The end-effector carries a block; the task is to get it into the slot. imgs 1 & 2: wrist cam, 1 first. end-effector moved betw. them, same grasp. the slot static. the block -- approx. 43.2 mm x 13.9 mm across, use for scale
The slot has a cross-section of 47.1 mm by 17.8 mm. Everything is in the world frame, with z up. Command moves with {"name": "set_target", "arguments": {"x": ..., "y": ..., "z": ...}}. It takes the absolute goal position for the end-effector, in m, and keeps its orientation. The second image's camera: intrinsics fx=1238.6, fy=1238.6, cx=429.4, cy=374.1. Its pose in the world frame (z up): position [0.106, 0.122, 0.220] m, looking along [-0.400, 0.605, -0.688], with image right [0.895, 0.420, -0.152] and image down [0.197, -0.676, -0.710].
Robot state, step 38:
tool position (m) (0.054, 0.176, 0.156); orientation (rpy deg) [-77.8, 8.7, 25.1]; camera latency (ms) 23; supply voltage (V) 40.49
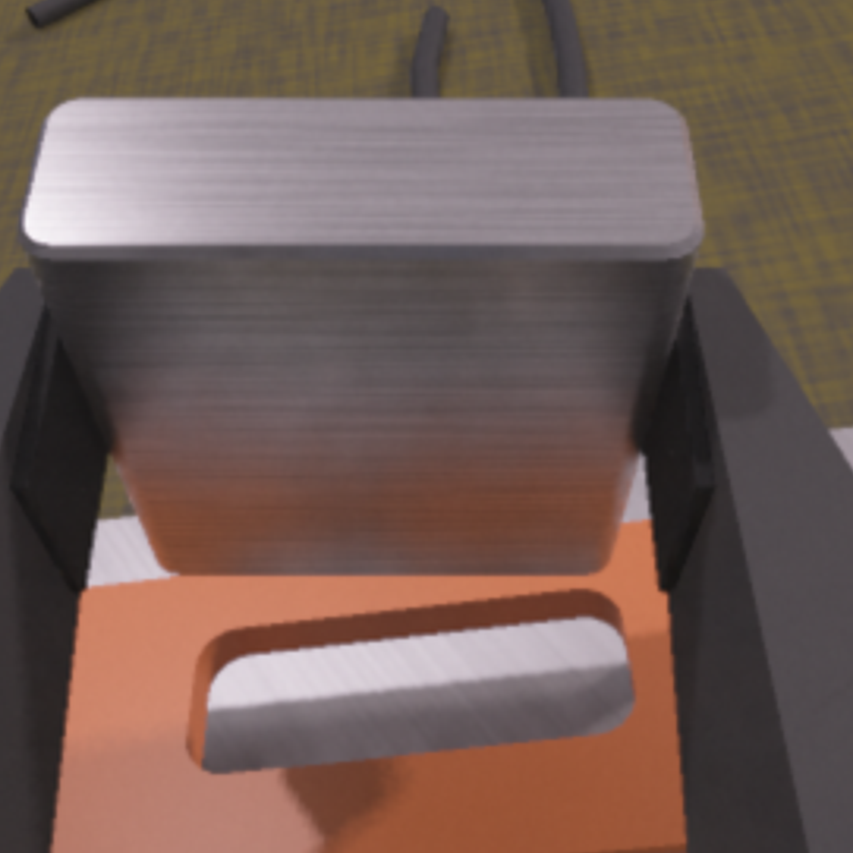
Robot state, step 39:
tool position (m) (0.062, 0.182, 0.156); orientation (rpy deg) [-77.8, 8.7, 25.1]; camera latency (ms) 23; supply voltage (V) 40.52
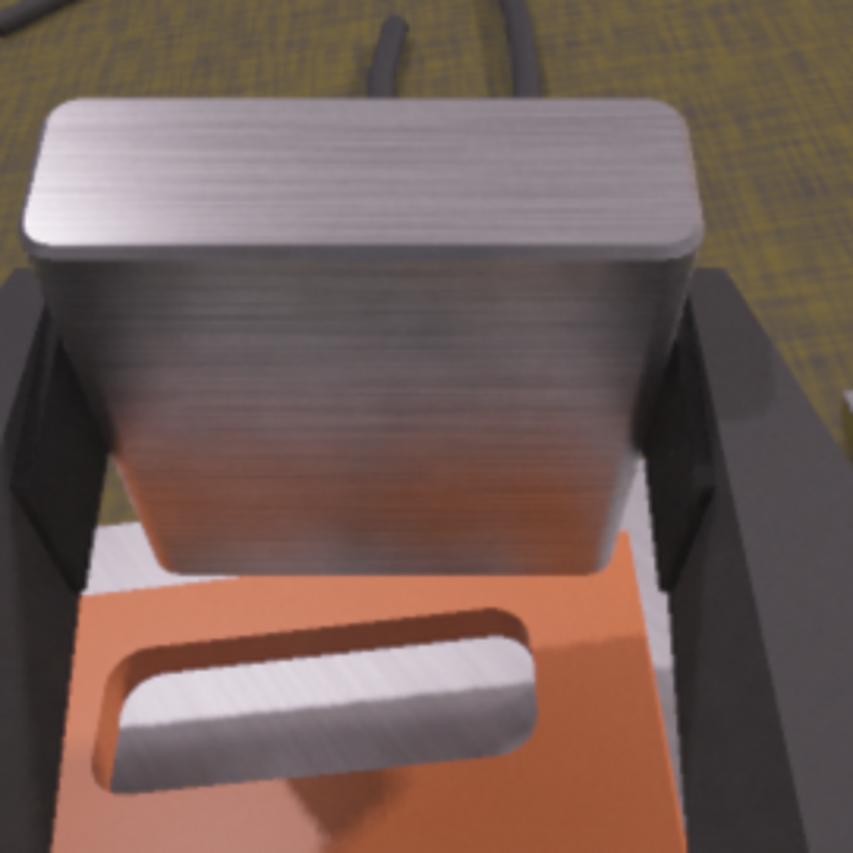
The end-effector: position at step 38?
(0.054, 0.176, 0.156)
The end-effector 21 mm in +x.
{"name": "set_target", "arguments": {"x": 0.083, "y": 0.182, "z": 0.156}}
